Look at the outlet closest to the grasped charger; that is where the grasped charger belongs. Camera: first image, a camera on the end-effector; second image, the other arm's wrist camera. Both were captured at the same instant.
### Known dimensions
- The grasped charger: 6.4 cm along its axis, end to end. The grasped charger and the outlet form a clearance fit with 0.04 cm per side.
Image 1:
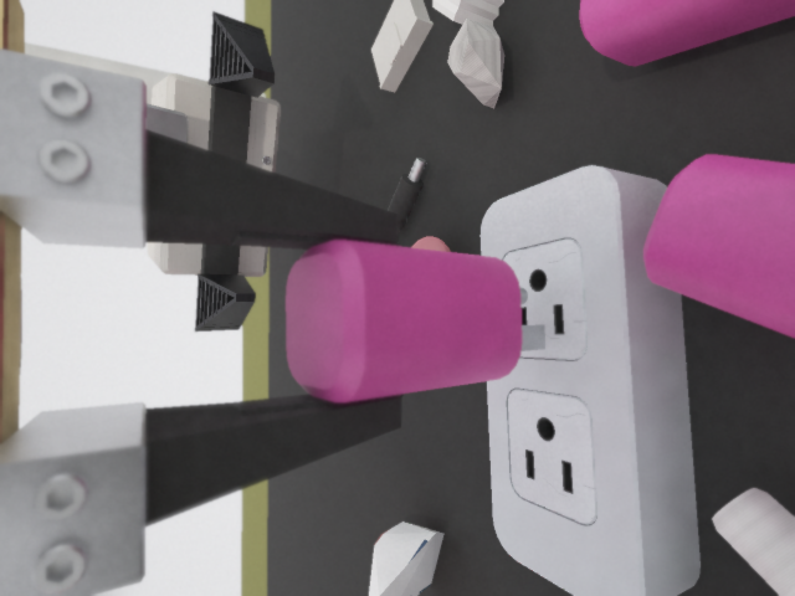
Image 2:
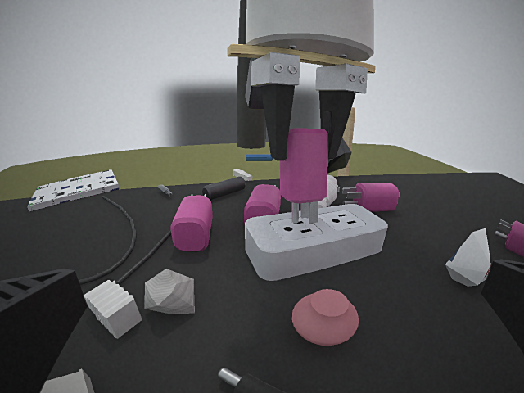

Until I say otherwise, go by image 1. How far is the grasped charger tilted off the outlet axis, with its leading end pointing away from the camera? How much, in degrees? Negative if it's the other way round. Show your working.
If it were straight, the grasped charger would be seen about 45° from end-on
It's seen about 36° from end-on
Its back end leans 45 - 36 = 9° towards the camera, so its leading end points away from the camera
So: 9
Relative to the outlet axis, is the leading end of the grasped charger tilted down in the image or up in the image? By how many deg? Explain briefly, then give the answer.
Leading end at (522, 317)
50 mm back along its center line: (372, 320)
If it were straight, that would be at (354, 321)
The difference has a component of 1.6 px up in the image
At about 4.73 px/mm, that's 1.6 / 4.73 = 0.3 mm
Its back end leans asin(0.3 / 50) = 0° that way
So: 0°
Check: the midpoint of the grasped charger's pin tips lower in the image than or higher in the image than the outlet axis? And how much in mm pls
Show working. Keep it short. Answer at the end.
Leading end at (522, 317), outlet at (539, 301)
Gap along the axis ≈ 5.3 mm
Pushed straight in, it lands at (536, 317)
Its miss has a component of 15.7 px down in the image
Scale that way ≈ 3.6 px/mm
Offset = 15.7 / 3.6 = 4.4 mm
So: Lower, 4.4 mm
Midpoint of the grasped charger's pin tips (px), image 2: (302, 221)
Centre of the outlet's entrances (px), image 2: (295, 227)
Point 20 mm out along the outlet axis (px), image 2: (298, 201)
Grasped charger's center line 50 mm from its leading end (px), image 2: (303, 149)
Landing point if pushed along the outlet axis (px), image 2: (301, 227)
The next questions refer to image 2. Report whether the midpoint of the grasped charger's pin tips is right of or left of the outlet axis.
Right
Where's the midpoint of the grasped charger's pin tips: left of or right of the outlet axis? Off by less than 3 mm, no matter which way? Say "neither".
Right
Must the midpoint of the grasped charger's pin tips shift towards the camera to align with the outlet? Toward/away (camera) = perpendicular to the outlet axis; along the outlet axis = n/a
Yes
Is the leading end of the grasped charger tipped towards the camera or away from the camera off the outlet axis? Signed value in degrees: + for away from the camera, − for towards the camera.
-8
